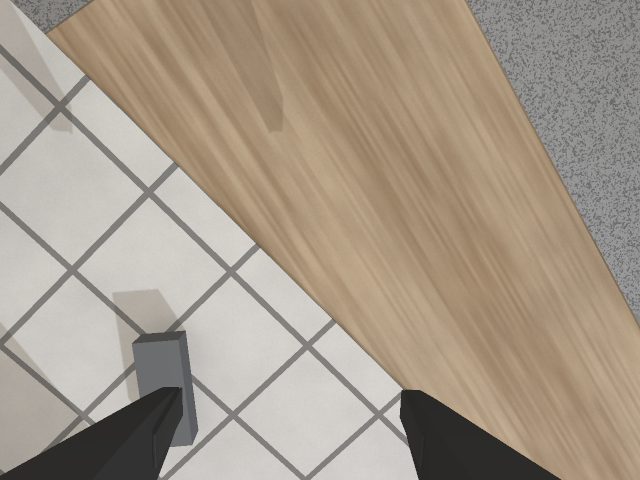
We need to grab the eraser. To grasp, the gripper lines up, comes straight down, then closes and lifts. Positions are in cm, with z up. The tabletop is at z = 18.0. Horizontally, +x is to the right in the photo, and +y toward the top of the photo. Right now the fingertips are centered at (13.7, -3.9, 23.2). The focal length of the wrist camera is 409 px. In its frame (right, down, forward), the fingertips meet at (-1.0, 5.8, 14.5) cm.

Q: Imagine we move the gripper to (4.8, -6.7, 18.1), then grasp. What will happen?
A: A finger hits the eraser on the way in.

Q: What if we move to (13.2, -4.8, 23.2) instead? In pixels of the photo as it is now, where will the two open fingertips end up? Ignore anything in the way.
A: (168, 425) and (384, 426)
